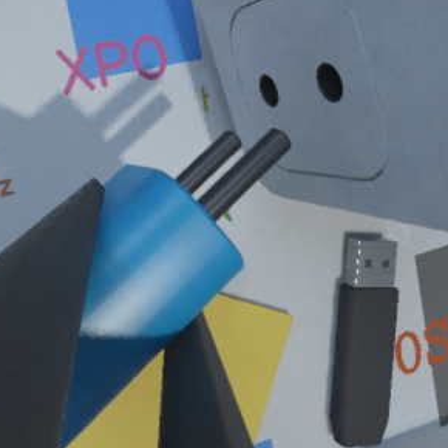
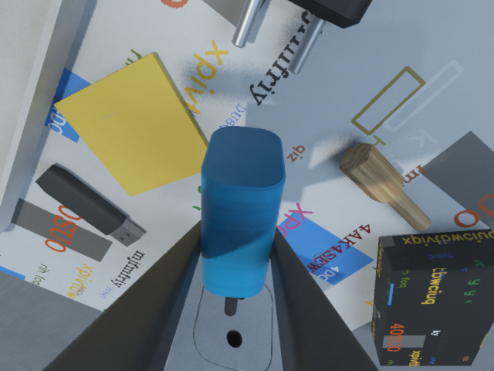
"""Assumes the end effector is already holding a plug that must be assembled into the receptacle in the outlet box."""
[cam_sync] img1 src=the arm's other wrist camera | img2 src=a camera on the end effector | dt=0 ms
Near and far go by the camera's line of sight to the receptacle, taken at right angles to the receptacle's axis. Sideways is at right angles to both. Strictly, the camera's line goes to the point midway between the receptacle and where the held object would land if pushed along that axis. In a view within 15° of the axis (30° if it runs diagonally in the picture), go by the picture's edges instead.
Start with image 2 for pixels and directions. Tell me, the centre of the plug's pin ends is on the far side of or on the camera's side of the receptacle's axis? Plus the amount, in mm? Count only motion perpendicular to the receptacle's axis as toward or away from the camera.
Far side, 0.8 mm

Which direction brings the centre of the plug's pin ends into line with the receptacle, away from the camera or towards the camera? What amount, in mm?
Towards, 0.8 mm

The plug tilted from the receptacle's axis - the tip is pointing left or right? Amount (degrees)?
Right, 20 degrees

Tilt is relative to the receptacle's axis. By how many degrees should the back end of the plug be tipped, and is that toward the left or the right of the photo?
20°, toward the right.
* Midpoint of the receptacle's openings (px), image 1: x=296, y=87
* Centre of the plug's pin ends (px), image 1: x=256, y=136
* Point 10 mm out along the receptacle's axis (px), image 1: x=244, y=106
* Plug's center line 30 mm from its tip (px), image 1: x=129, y=259
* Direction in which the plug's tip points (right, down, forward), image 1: [0.72, -0.67, 0.18]
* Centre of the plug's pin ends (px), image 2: x=232, y=288
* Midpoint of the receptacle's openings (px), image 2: x=237, y=314
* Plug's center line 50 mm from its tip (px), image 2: x=242, y=182
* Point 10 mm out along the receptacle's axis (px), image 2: x=249, y=301
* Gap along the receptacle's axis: 7.2 mm
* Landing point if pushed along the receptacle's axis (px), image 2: x=224, y=297
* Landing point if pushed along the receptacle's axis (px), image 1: x=291, y=123
